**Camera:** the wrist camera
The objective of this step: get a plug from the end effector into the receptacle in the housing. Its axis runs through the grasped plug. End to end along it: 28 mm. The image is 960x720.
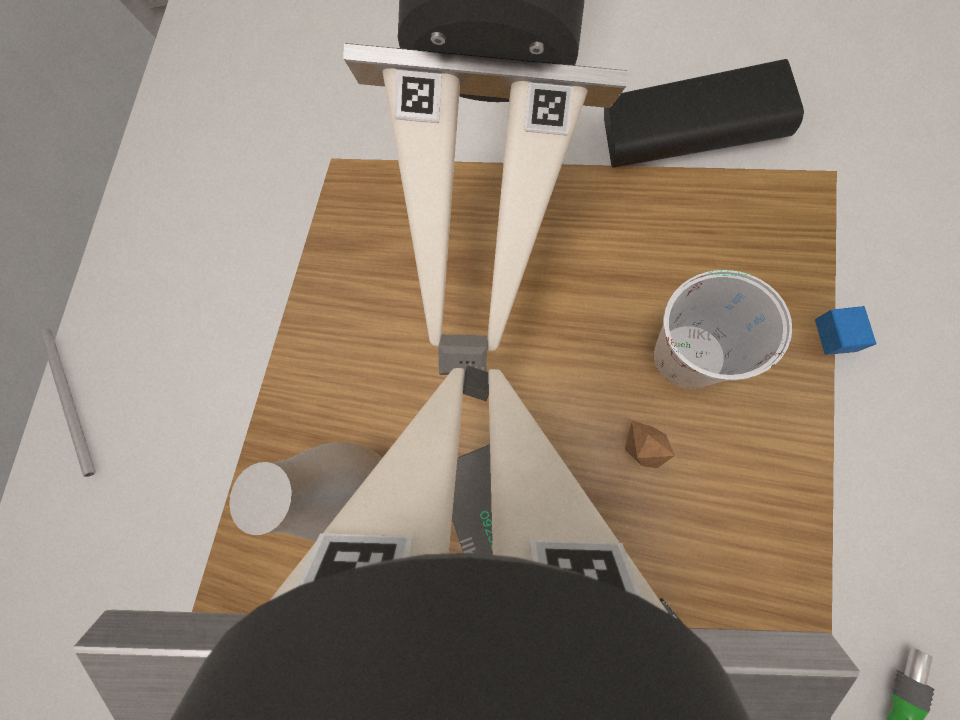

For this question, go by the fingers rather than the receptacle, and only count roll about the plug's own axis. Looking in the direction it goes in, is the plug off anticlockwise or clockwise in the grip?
clockwise
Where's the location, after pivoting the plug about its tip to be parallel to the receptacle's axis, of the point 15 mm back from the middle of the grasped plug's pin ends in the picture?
(475, 382)
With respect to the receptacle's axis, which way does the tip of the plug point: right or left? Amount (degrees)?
Left, 0.4 degrees
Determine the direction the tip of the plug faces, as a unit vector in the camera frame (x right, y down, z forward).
[0.00, -0.33, 0.94]
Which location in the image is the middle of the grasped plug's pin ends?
(476, 365)
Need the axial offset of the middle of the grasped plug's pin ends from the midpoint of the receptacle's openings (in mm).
0.2 mm
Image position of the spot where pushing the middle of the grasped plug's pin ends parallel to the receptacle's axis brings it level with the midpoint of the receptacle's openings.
(476, 365)
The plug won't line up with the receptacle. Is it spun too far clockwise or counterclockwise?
It's spun 17.7° too far clockwise.
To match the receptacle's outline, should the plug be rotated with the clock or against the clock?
against
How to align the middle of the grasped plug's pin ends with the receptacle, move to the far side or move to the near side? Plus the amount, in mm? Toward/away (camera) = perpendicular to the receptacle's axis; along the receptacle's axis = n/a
Near side, 1.1 mm
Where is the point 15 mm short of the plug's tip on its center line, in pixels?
(476, 379)
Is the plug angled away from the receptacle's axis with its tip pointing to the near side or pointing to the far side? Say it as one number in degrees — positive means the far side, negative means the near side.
4.6
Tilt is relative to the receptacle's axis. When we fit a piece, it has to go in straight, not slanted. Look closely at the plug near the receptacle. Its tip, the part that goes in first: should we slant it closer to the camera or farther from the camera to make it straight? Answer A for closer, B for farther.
A
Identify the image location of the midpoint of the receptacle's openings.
(467, 362)
